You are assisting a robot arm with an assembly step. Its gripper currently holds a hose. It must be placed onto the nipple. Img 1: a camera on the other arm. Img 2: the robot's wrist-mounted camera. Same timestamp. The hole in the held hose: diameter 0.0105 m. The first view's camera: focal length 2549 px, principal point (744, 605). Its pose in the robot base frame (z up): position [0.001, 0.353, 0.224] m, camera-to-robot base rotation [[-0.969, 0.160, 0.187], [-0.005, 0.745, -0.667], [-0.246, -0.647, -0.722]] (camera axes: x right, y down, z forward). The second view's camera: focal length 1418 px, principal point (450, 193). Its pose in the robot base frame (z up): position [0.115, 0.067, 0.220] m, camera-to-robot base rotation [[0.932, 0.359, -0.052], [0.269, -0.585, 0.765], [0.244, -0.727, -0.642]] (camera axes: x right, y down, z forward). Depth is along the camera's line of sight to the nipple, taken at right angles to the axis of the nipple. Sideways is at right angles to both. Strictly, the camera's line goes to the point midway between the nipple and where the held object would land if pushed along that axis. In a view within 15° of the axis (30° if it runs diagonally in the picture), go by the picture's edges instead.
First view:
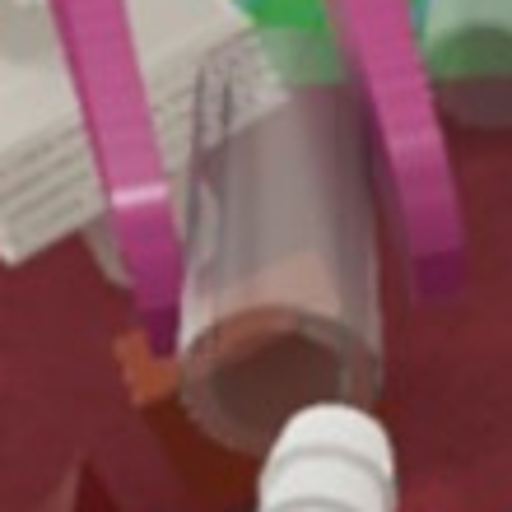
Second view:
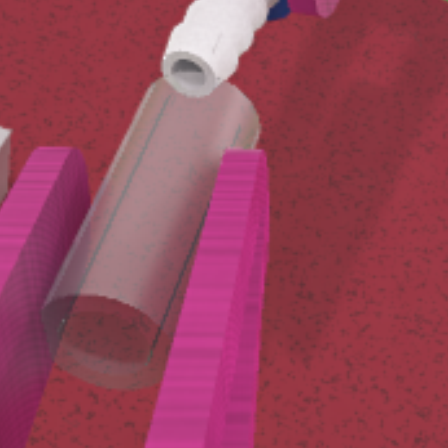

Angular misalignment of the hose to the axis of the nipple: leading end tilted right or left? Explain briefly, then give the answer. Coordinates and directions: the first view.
Leading end at (280, 383)
30 mm back along its center line: (281, 168)
If it were straight, that would be at (322, 168)
The difference has a component of 40.4 px left
At about 11.74 px/mm, that's 40.4 / 11.74 = 3.4 mm
Its rear end leans asin(3.4 / 30) = 7° that way, so its leading end points right
Answer: Right
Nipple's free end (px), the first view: (335, 447)
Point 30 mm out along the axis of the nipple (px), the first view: (373, 219)
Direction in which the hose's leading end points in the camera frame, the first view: [0.13, 0.68, -0.72]
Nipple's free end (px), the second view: (188, 74)
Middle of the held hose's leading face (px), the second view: (202, 117)
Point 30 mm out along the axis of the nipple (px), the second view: (93, 220)
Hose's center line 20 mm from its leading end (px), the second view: (158, 219)
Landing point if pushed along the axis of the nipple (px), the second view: (224, 80)
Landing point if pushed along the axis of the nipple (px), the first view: (267, 449)
